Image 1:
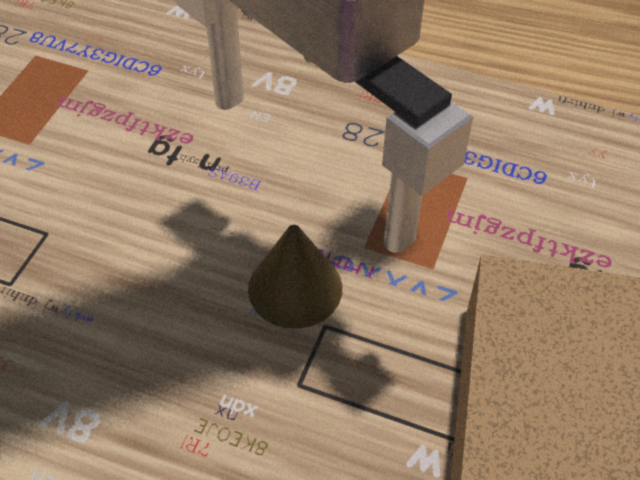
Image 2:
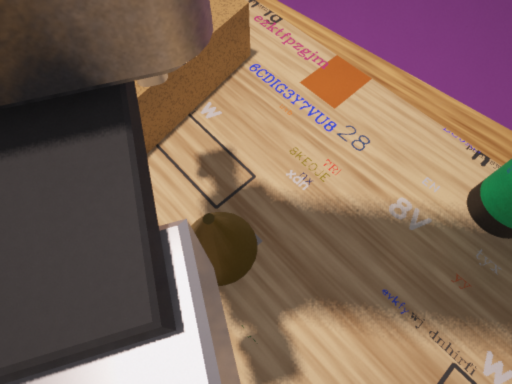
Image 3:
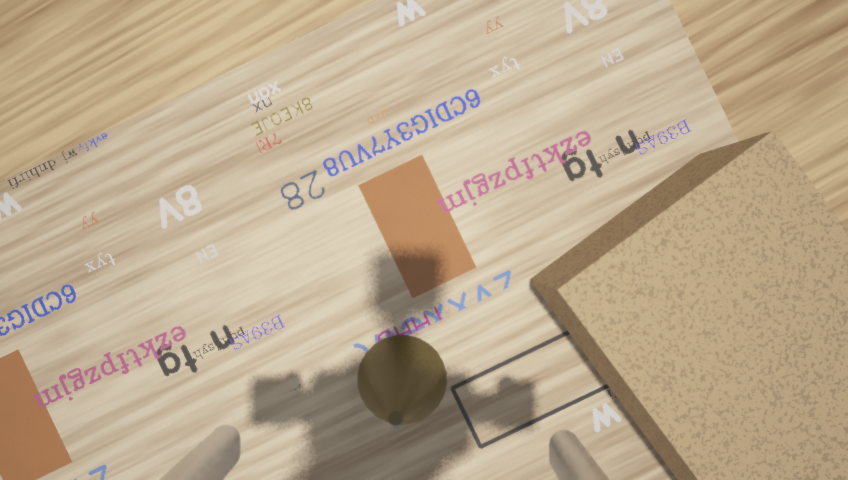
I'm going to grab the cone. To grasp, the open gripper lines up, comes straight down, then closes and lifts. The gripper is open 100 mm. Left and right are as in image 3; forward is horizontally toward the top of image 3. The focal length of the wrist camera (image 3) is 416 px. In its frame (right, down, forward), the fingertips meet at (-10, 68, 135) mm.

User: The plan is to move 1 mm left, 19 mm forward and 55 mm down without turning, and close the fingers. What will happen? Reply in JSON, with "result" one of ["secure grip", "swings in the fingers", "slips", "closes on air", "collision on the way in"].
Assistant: {"result": "closes on air"}

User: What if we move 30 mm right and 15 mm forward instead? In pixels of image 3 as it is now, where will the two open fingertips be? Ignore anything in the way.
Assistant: (334, 400) and (642, 405)

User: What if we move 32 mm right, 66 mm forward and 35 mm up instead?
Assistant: (310, 244) and (726, 250)

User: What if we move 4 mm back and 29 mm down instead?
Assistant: (273, 421) and (527, 425)

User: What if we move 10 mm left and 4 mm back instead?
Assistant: (211, 457) and (519, 462)
